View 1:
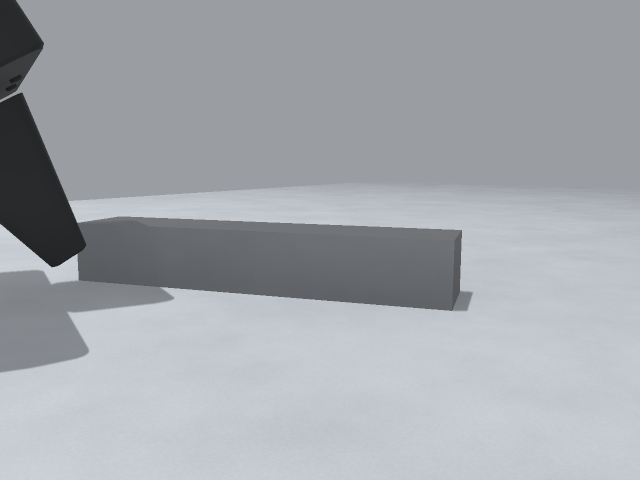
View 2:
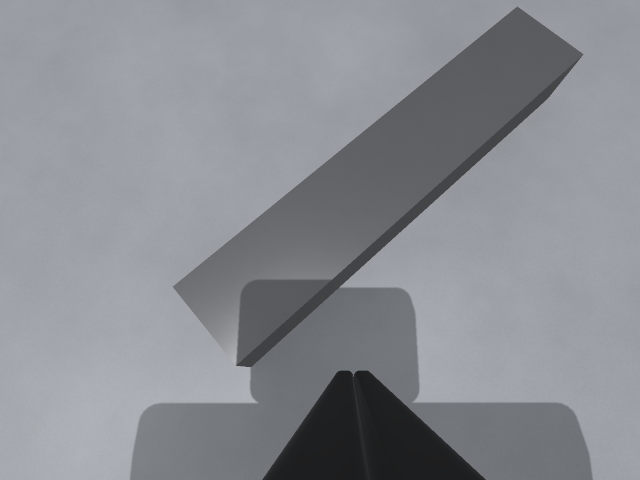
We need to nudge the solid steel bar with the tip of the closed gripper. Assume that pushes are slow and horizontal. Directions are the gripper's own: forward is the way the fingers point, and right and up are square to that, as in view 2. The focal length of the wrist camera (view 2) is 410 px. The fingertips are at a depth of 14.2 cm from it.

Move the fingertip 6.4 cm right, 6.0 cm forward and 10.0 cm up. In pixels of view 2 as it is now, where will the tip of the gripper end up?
(494, 104)

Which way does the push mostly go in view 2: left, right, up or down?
up

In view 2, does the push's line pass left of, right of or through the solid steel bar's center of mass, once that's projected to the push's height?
Right of it

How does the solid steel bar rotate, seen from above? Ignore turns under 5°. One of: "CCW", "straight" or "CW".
CCW
